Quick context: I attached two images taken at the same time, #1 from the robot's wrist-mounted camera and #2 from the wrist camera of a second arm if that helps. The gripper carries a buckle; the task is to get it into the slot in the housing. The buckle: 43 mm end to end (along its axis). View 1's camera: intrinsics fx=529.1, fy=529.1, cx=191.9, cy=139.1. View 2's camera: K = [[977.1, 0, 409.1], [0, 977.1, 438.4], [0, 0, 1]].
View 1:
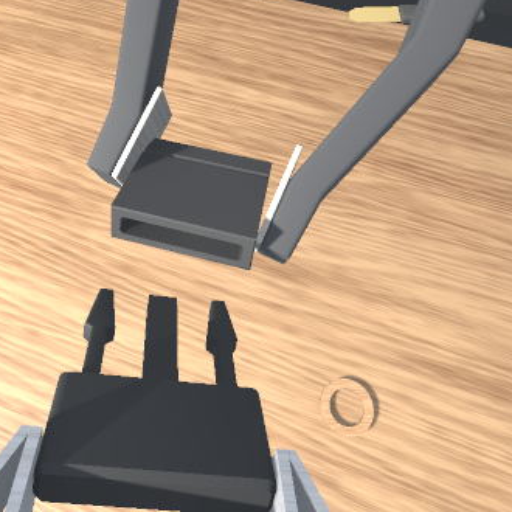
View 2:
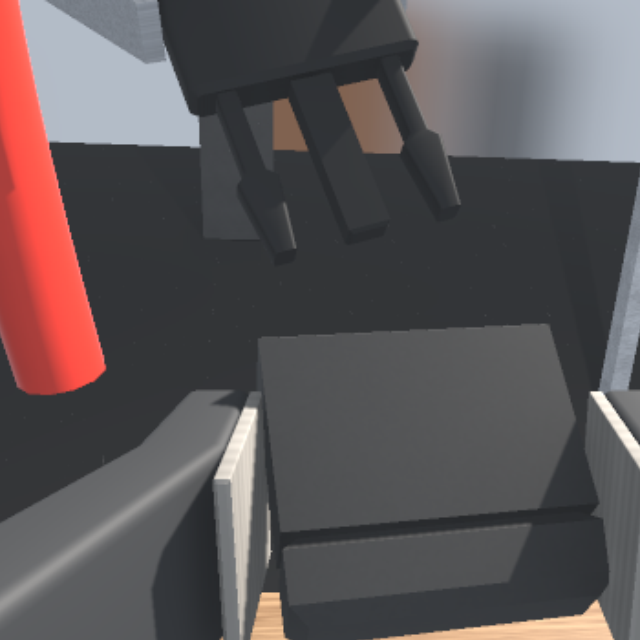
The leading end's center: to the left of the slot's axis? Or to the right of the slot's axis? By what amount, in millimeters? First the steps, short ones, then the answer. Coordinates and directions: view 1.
Leading end at (161, 302), slot at (180, 238)
Gap along the axis ≈ 20.0 mm
Pushed straight in, it lands at (184, 241)
Its miss has a component of 5.2 px to the right
Scale that way ≈ 4.03 px/mm
Offset = 5.2 / 4.03 = 1.3 mm
Answer: Right, 1.3 mm

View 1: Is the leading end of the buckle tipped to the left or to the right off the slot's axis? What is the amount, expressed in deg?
Left, 11 degrees

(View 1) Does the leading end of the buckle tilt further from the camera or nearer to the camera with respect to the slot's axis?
Further
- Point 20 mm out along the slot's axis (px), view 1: (156, 300)
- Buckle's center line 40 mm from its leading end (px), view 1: (156, 473)
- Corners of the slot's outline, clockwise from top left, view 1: (120, 216), (244, 245), (241, 261), (119, 232)
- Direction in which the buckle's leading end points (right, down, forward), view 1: [-0.03, -0.33, 0.94]
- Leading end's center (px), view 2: (368, 234)
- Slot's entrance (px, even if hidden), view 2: (401, 352)
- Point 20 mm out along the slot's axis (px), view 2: (377, 232)
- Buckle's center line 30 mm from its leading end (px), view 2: (295, 51)
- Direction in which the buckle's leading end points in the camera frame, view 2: [0.36, 0.92, -0.18]
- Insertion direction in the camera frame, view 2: [0.17, 0.87, -0.46]
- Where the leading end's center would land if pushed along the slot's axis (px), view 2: (391, 355)

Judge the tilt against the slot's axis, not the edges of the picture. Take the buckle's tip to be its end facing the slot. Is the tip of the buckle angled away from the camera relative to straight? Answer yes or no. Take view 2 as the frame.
yes

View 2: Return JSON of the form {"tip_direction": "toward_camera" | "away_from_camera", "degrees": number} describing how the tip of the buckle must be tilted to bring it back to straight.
{"tip_direction": "toward_camera", "degrees": 17}
